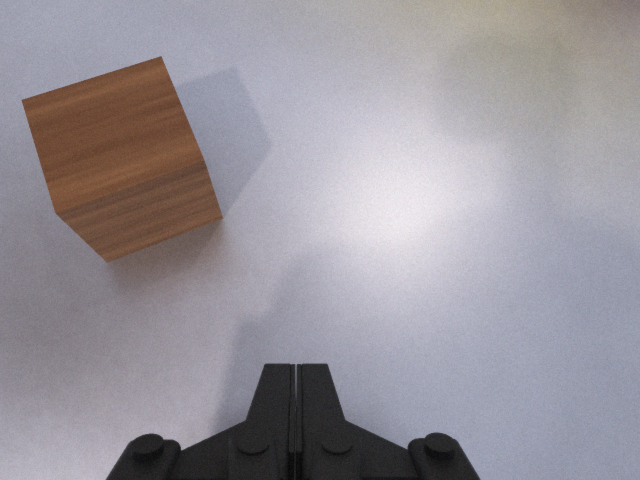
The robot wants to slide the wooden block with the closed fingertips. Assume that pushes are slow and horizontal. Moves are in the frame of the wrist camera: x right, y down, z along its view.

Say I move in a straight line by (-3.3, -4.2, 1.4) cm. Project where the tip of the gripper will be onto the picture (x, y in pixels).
(156, 202)

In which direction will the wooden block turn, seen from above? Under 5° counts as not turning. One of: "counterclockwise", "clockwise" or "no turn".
no turn
